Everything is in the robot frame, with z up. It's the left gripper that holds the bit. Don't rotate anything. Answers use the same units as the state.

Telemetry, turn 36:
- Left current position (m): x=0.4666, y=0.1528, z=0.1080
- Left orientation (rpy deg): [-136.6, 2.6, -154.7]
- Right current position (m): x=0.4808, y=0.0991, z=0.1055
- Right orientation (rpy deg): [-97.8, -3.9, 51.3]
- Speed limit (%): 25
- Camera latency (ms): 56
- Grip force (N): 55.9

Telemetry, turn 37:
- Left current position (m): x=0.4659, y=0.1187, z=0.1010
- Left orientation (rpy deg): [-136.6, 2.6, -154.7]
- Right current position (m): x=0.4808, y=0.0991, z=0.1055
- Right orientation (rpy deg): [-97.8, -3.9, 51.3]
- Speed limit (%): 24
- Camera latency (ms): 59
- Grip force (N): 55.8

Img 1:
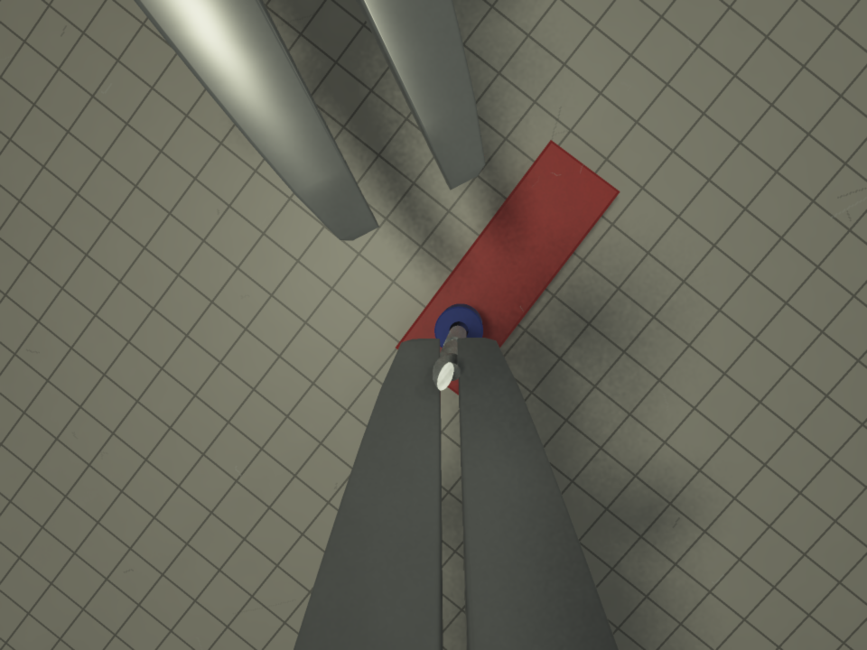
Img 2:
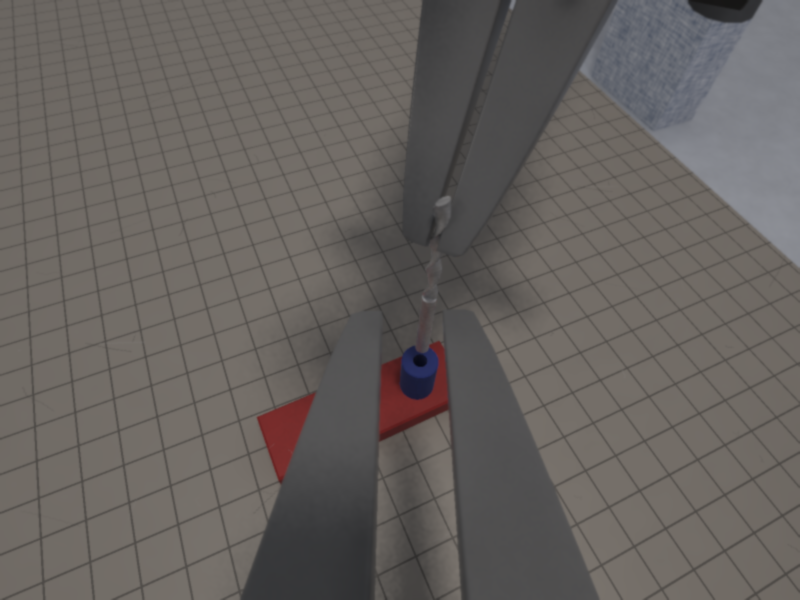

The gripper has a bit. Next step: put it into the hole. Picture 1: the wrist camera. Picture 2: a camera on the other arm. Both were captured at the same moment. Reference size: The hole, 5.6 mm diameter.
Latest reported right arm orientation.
[-97.8, -3.9, 51.3]
